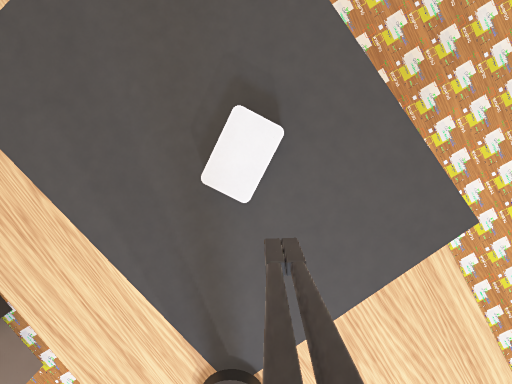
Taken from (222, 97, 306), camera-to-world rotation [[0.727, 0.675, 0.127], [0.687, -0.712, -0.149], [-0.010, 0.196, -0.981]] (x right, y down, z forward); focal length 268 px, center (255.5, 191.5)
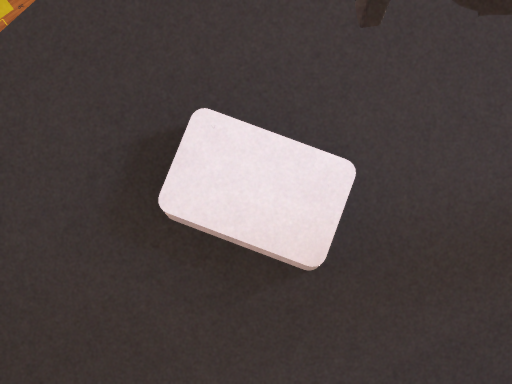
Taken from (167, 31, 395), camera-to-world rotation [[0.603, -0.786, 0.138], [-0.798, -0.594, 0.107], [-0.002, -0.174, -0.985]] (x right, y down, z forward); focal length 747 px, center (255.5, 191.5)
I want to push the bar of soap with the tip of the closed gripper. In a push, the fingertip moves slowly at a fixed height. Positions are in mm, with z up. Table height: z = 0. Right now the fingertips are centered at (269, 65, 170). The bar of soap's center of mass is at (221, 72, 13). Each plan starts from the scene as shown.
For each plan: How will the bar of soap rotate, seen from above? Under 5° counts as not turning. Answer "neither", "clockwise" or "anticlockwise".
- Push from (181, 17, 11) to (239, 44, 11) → anticlockwise
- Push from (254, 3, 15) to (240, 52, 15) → anticlockwise
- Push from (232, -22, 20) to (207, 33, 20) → clockwise
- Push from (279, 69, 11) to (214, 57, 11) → clockwise
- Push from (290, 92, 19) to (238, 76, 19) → neither
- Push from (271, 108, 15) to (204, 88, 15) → anticlockwise
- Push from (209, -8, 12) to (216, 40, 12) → neither
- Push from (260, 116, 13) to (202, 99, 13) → anticlockwise
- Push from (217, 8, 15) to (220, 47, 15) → neither
